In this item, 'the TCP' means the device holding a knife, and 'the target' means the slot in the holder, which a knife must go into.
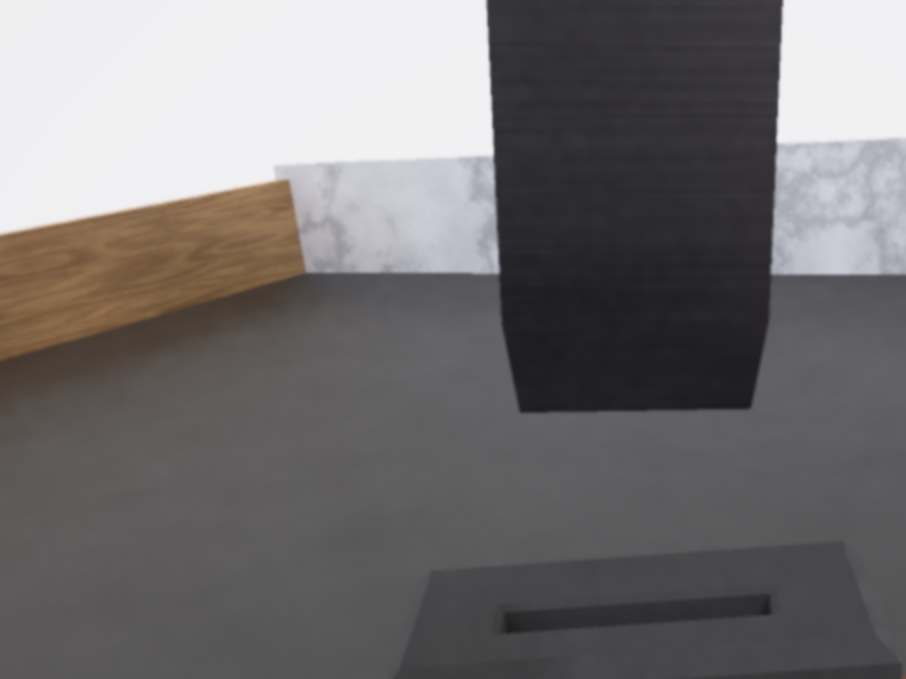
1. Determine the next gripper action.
Tilt the knife's tail end 4.4 degrees to the left, pivoting on its tip. Turn it 2.9 degrees clockwise, as seen from its tail end. Move the knife 1.5 mm to the left and 2.7 mm away from the viewer. Then slide it straight in.

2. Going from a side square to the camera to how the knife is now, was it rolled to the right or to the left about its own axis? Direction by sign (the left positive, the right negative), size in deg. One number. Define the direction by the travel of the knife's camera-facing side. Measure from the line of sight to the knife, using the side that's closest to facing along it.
-3.0
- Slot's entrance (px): (636, 608)
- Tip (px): (635, 409)
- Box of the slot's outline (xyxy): [498, 587, 774, 631]
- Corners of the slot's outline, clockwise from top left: (503, 606), (769, 587), (774, 611), (498, 631)
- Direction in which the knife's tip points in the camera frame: [0.00, 0.89, 0.45]
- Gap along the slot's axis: 20.9 mm
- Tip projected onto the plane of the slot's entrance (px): (653, 620)
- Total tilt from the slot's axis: 4.4 degrees
